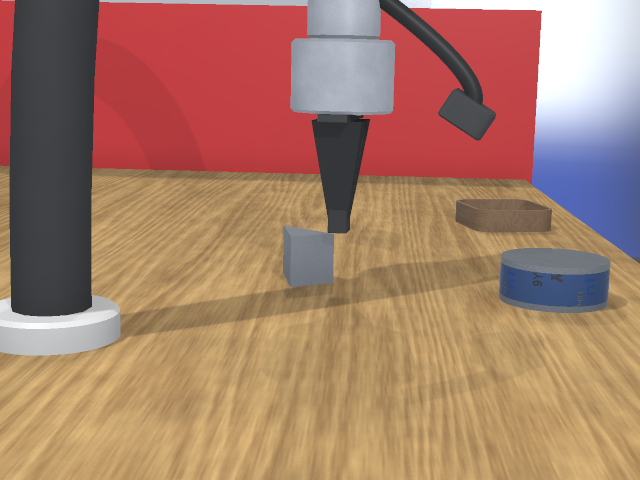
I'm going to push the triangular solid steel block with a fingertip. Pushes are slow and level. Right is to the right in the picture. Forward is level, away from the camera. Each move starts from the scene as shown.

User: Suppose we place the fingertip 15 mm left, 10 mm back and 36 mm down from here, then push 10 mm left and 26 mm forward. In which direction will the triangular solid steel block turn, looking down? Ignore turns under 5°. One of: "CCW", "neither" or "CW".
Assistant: neither

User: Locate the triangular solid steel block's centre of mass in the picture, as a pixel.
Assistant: [302, 256]

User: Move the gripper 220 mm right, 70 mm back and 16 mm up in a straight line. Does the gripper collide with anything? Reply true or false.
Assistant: false
